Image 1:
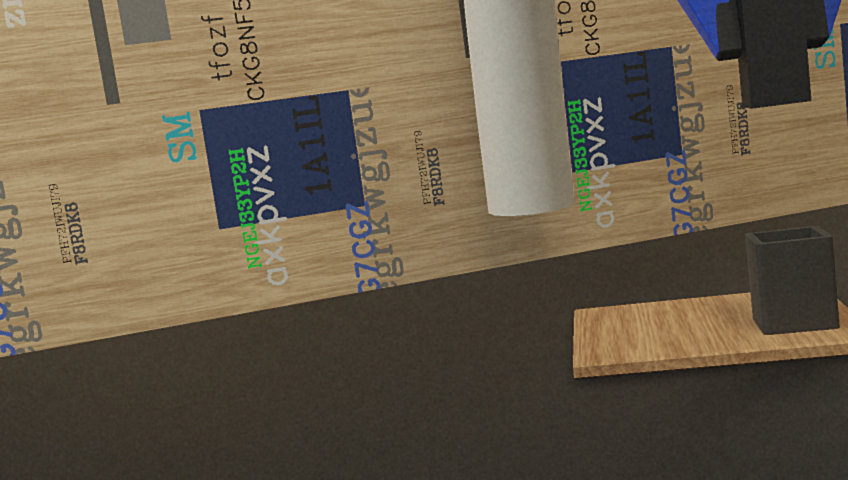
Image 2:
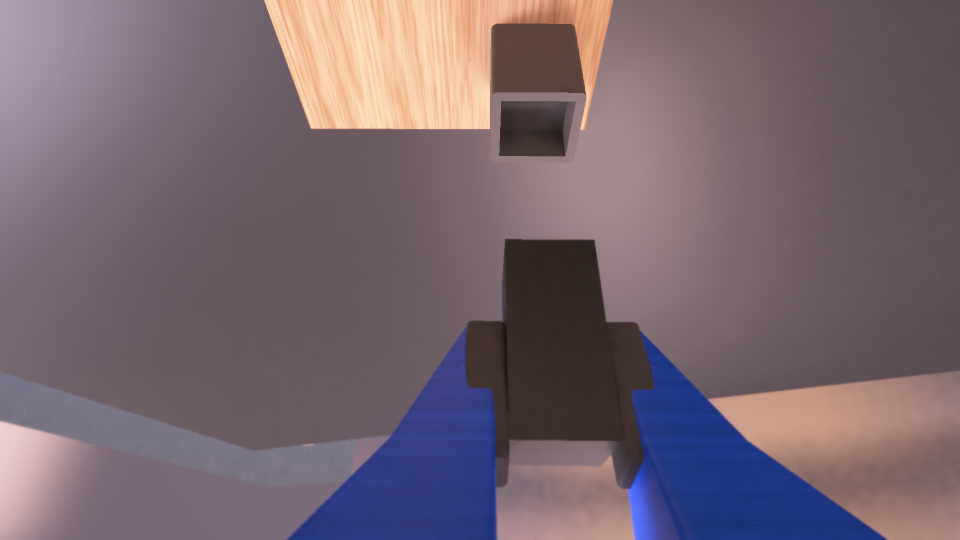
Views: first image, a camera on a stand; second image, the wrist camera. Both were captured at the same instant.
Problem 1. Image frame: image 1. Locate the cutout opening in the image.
[787, 234]
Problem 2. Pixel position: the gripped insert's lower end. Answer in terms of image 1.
[775, 104]
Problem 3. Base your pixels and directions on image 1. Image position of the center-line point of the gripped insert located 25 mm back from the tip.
[768, 17]
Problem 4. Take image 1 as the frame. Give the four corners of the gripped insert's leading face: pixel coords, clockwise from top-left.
[742, 106], [799, 99], [811, 101], [751, 108]
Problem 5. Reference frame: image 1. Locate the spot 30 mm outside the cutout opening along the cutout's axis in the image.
[778, 134]
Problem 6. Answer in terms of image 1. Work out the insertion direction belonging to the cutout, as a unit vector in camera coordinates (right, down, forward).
[0.14, 0.98, 0.14]
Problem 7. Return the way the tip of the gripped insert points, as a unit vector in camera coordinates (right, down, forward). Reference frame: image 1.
[0.14, 0.98, 0.14]
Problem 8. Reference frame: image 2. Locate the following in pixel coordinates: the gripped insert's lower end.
[545, 264]
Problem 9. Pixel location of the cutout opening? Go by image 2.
[535, 130]
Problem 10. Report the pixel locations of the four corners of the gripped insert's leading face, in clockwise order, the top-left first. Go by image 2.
[504, 239], [594, 239], [579, 286], [501, 285]
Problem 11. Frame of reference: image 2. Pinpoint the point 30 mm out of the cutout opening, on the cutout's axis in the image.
[542, 228]
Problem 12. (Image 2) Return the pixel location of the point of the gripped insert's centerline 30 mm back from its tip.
[556, 415]
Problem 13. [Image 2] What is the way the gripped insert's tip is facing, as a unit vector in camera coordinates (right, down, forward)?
[0.01, -0.84, 0.55]
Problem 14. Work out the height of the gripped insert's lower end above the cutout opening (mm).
38.9 mm
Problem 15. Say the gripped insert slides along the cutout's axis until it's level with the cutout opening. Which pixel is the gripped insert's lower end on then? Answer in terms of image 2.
[535, 129]
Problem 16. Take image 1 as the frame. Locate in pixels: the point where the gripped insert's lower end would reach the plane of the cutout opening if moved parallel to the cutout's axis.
[787, 234]
